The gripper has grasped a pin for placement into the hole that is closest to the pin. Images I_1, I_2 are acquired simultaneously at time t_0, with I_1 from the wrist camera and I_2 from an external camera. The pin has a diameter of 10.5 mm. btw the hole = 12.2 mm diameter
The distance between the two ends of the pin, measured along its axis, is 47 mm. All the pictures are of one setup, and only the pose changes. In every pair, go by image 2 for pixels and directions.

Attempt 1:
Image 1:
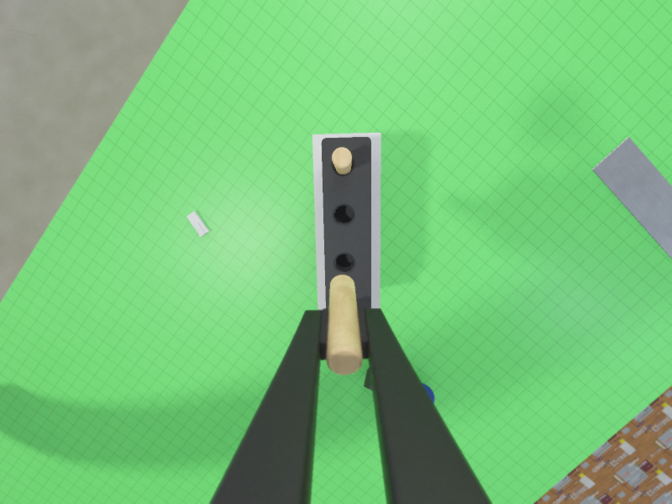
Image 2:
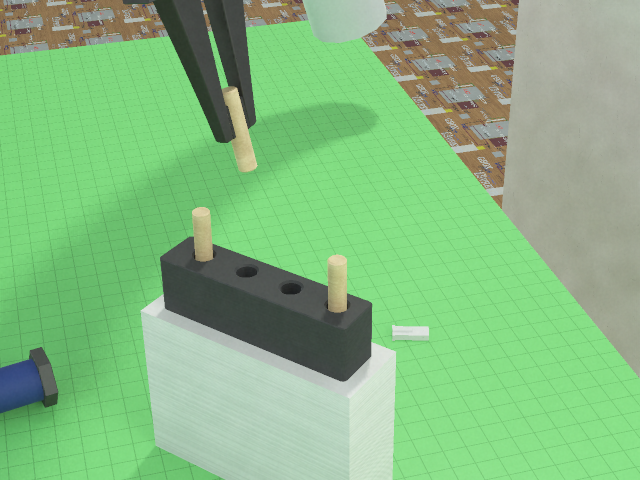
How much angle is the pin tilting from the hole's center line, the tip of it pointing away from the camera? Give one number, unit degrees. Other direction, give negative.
-6.5
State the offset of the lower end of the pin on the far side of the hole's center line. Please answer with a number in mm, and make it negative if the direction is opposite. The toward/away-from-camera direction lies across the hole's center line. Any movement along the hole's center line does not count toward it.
-3
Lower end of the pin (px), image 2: (248, 169)
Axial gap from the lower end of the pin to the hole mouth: 69 mm

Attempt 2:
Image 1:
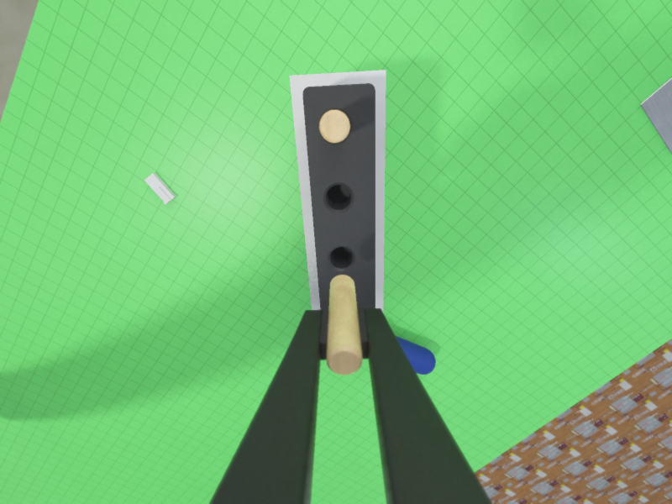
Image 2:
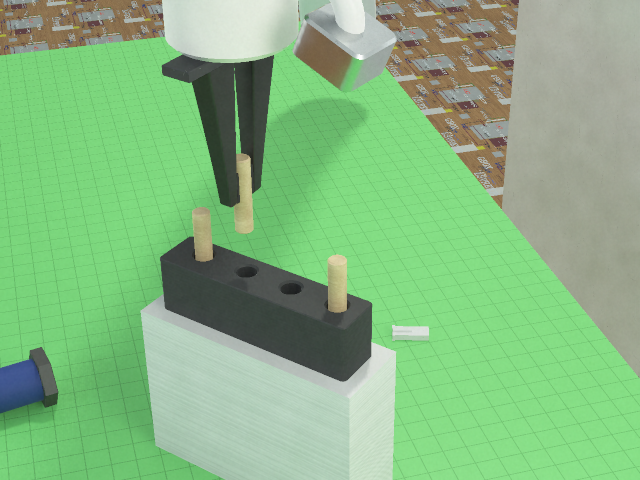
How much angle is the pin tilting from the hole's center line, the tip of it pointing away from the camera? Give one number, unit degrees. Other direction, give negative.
0.0
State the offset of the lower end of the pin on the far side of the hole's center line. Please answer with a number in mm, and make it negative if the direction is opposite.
0
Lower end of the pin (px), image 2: (244, 230)
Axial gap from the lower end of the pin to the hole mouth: 28 mm

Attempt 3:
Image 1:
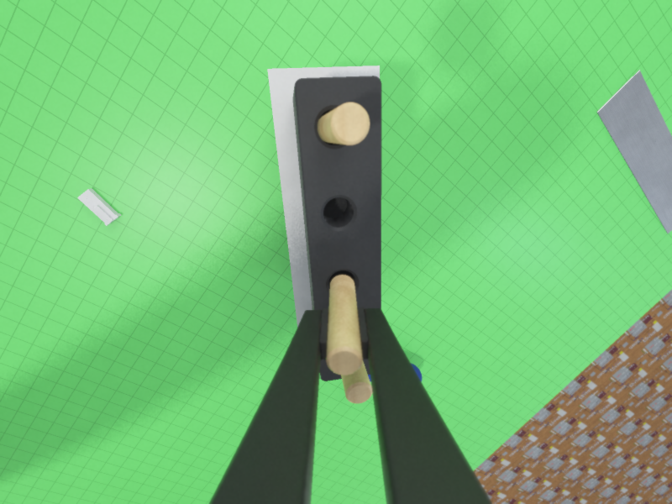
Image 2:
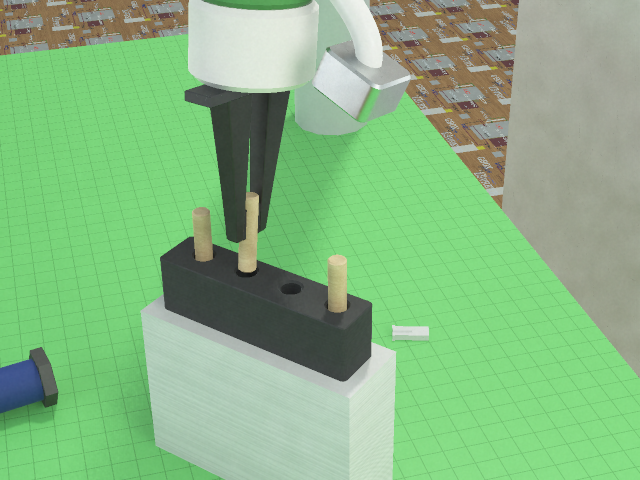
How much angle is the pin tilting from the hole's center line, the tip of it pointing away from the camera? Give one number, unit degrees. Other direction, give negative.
-7.7
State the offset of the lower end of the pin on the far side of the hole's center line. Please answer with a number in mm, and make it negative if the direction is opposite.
0
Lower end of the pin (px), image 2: (247, 269)
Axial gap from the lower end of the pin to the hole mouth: 1 mm

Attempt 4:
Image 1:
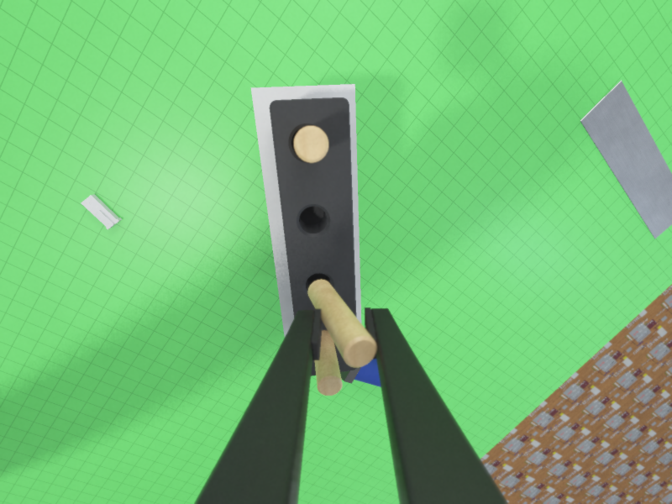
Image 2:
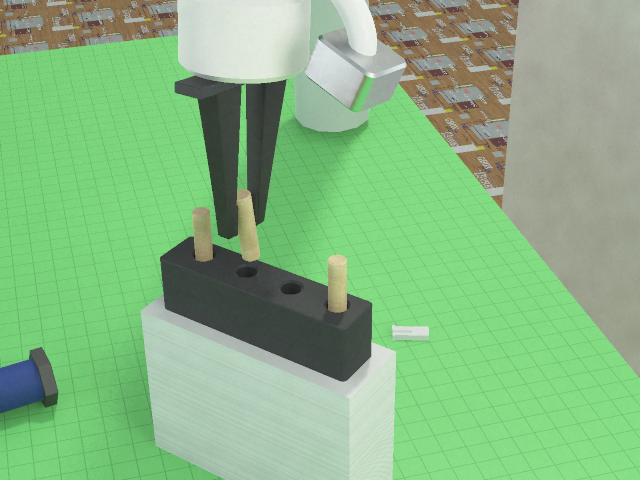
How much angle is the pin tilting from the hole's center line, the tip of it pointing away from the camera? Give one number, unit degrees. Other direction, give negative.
+9.9
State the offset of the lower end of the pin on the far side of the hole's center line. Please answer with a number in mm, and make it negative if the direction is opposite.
-2
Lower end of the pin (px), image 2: (251, 256)
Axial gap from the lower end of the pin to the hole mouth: 11 mm

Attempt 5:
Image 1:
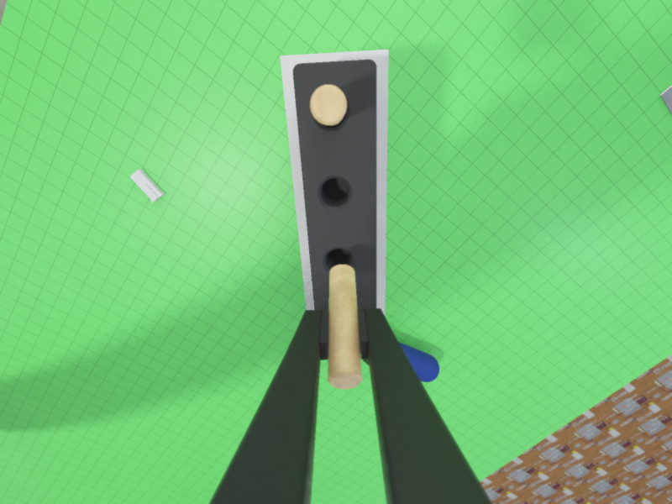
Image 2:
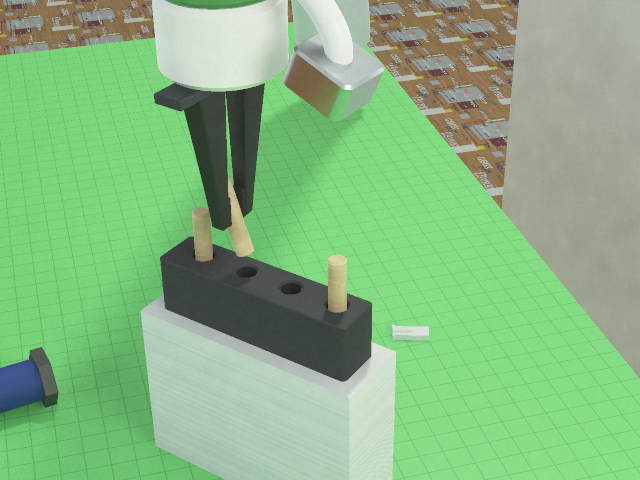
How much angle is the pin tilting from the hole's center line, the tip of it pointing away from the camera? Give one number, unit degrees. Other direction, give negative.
-12.6
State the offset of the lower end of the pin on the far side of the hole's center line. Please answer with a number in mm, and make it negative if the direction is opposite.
-2
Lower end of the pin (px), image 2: (245, 253)
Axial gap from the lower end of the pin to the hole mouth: 13 mm
